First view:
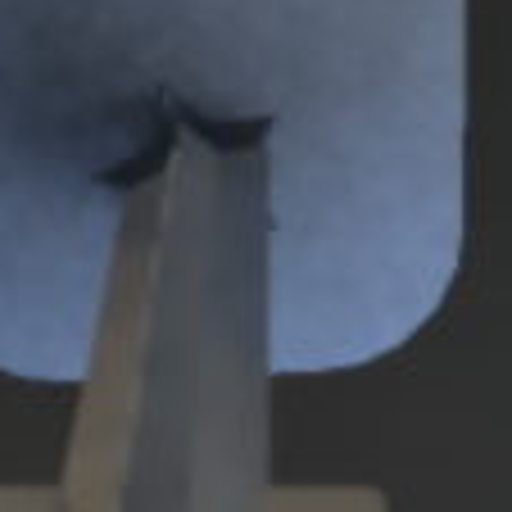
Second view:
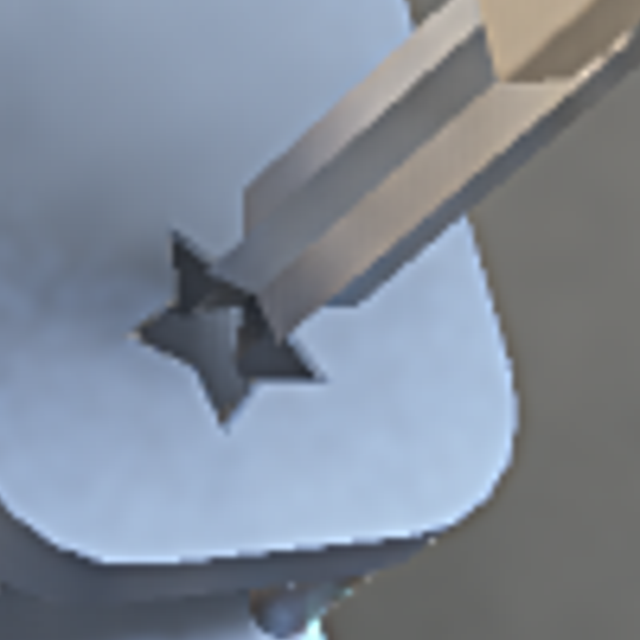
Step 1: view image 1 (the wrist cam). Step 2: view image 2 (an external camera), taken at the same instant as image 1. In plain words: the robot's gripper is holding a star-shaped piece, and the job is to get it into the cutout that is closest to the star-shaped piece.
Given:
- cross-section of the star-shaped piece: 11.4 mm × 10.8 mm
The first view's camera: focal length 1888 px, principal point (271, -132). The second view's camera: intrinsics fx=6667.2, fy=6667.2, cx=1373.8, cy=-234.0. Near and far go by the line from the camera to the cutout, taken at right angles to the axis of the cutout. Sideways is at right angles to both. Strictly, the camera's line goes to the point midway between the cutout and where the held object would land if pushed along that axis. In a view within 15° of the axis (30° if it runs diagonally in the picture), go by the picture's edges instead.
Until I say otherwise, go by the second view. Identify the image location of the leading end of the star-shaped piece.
(284, 264)

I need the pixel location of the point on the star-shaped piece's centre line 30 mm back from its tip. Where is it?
(464, 104)

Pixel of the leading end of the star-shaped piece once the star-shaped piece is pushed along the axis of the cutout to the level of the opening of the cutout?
(231, 311)

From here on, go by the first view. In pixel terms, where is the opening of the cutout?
(195, 175)

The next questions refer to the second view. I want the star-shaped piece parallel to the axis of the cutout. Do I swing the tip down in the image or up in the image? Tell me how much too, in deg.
0°

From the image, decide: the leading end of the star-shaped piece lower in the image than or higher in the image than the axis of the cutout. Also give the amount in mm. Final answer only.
Higher, 1 mm

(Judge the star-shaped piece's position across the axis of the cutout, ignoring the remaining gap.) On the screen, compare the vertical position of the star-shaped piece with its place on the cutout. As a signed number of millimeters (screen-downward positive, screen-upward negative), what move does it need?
+1 mm

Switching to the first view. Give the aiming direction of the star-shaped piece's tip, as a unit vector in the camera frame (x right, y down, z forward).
[0.00, -0.18, 0.98]

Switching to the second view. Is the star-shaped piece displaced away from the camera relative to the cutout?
Yes

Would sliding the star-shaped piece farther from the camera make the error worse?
Yes

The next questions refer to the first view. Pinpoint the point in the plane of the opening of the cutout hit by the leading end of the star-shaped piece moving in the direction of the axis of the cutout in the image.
(200, 161)

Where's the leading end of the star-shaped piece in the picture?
(204, 192)

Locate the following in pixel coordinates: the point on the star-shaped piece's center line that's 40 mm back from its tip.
(179, 451)

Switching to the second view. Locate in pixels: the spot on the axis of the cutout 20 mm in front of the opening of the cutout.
(361, 210)

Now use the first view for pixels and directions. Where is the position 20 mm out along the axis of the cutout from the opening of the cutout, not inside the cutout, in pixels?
(205, 260)

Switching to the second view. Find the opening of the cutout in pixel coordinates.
(229, 327)

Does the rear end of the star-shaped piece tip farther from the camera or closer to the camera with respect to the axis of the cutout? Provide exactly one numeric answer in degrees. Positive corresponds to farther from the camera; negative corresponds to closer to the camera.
-5

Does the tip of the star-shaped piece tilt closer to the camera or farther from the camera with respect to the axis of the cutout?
Farther
